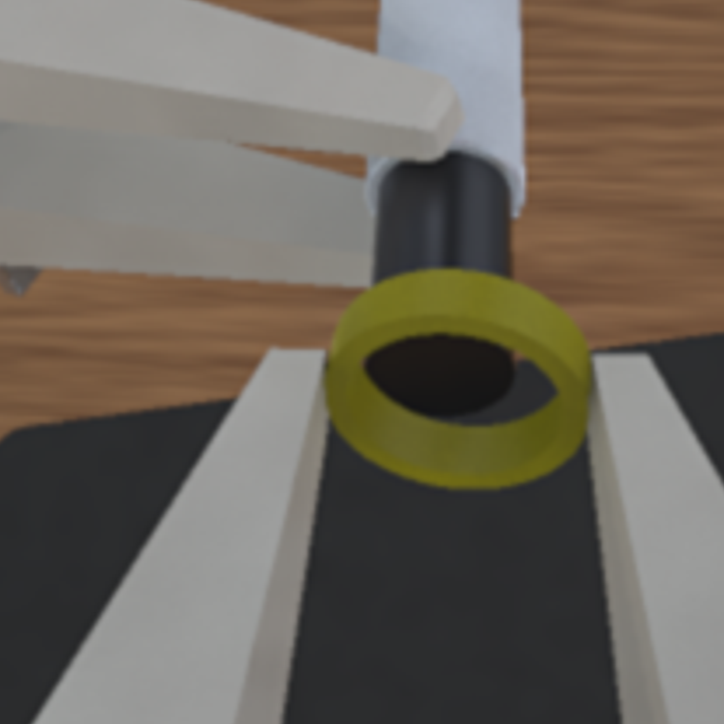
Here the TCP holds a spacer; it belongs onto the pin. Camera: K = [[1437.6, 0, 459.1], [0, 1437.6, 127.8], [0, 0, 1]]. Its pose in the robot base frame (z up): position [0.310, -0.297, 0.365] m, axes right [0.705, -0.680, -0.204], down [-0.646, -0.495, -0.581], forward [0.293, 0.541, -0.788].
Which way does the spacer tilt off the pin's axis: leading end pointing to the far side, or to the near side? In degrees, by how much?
3° to the far side

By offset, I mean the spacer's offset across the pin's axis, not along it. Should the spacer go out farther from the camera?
Yes

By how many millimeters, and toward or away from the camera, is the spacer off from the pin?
16 mm toward the camera.

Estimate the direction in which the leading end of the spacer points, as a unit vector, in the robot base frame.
[0.72, 0.65, -0.25]

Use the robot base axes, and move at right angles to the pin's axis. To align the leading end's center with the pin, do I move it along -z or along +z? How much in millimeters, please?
14 mm -z

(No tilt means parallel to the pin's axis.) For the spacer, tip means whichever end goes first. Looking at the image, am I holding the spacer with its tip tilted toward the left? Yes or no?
No

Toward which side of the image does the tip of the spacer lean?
Right

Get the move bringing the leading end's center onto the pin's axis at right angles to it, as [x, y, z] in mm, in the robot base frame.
[-6.4, 2.5, -14.3]

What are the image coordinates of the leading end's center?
(462, 359)

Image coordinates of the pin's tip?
(439, 373)

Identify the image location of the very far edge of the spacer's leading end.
(458, 439)

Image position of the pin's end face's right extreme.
(515, 375)

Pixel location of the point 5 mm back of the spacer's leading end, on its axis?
(457, 389)

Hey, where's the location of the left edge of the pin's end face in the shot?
(363, 371)

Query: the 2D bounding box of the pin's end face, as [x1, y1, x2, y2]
[364, 326, 514, 417]

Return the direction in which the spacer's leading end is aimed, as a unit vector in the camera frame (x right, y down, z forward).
[0.11, -0.64, 0.76]

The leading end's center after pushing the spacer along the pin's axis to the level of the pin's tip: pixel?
(462, 303)

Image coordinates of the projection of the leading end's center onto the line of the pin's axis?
(437, 428)
